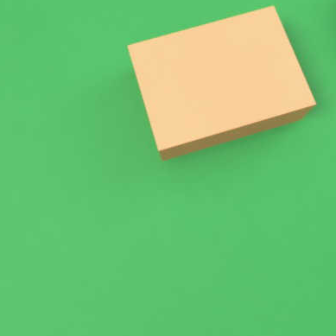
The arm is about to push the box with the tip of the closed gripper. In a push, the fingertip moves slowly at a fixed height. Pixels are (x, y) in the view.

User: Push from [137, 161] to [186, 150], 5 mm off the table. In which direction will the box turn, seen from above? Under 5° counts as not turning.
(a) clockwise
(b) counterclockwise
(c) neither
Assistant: b
